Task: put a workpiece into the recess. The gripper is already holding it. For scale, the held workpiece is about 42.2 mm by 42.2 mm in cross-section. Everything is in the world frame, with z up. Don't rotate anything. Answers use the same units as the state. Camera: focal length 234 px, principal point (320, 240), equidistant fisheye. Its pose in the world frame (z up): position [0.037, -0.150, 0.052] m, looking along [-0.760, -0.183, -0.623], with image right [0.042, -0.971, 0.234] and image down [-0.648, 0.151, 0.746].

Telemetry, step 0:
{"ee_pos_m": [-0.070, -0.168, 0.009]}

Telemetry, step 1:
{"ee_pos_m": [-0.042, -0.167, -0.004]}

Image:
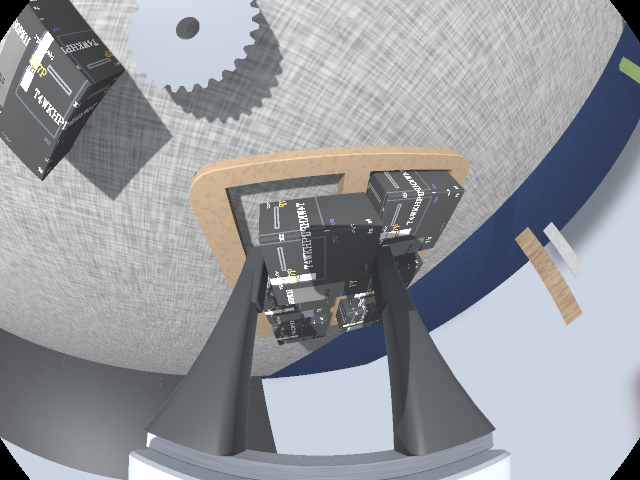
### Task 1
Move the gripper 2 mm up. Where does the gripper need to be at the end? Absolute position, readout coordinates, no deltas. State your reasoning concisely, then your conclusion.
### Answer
Now at [-0.042, -0.167, -0.004]
Move by [0.000, 0.000, 0.002]
x: -0.042 + 0.000 = -0.042
y: -0.167 + 0.000 = -0.167
z: -0.004 + 0.002 = -0.002
Final answer: [-0.042, -0.167, -0.002]
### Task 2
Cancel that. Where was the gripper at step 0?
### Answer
[-0.070, -0.168, 0.009]
